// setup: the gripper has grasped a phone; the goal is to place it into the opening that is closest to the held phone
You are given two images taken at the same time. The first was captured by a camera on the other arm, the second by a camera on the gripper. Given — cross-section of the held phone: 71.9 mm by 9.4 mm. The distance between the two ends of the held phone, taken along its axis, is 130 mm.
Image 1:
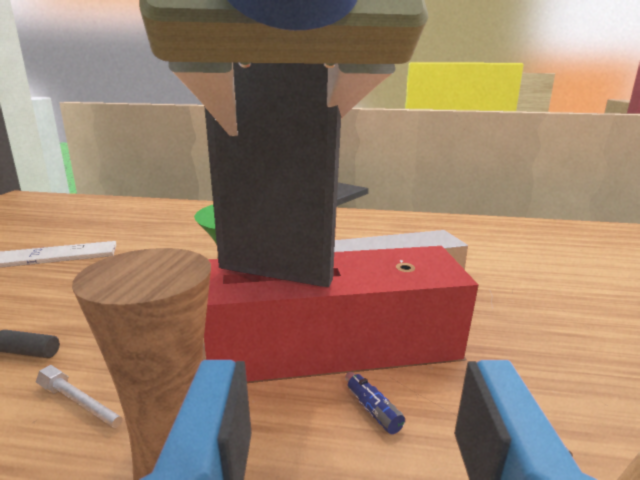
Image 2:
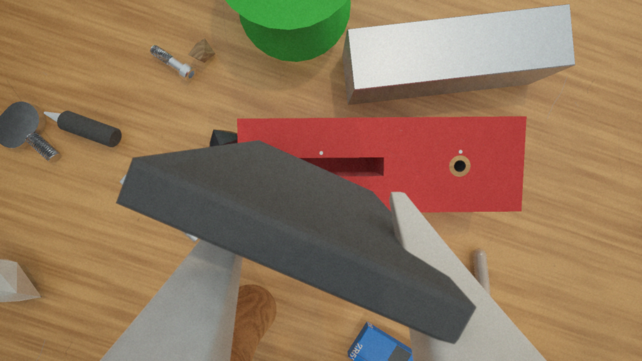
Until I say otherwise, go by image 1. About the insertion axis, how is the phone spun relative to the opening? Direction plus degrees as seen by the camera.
CW 25°

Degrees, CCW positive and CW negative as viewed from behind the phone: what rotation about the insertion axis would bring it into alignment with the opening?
25°

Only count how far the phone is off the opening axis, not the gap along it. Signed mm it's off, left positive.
5 mm

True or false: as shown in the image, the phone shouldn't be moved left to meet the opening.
True

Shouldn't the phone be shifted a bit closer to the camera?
No

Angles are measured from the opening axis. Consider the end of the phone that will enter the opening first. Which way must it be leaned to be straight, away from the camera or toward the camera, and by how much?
Toward the camera, 3°

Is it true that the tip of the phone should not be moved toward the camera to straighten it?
No

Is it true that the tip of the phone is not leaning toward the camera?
Yes

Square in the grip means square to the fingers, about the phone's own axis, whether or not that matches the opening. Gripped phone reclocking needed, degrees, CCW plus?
+25°
